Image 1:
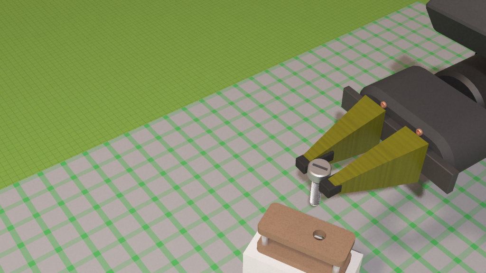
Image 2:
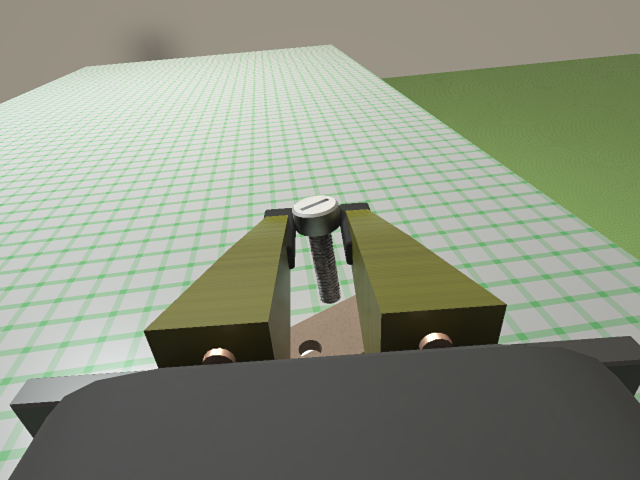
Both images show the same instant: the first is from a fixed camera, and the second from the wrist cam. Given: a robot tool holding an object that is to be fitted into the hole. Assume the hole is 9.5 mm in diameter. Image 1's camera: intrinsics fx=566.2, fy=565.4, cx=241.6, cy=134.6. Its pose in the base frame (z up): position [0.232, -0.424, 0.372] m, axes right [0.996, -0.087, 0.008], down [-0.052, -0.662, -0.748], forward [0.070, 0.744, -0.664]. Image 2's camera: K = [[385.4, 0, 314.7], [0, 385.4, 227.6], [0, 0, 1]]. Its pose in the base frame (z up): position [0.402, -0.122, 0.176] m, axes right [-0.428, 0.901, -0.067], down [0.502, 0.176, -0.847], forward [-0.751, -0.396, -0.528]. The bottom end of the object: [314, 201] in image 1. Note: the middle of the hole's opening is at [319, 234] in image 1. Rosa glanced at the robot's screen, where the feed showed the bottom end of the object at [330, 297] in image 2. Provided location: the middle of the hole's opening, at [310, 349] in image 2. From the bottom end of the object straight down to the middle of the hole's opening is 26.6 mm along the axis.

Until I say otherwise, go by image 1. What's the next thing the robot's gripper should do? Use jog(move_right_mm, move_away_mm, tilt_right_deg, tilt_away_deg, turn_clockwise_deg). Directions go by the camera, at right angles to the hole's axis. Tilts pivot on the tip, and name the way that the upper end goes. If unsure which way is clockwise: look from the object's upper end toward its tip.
jog(6.7, -6.7, -1, 6, 0)
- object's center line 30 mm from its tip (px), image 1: [318, 174]
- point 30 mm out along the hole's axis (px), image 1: [323, 206]
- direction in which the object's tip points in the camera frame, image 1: [0.01, 0.67, 0.74]
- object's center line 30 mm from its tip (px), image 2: [318, 226]
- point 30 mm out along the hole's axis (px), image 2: [304, 292]
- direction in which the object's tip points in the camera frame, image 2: [0.15, 0.87, 0.47]
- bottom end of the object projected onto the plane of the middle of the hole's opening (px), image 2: [333, 347]
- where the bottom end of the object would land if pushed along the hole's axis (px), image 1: [311, 226]
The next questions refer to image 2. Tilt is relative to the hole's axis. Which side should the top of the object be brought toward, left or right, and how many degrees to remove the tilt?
Right, 5°
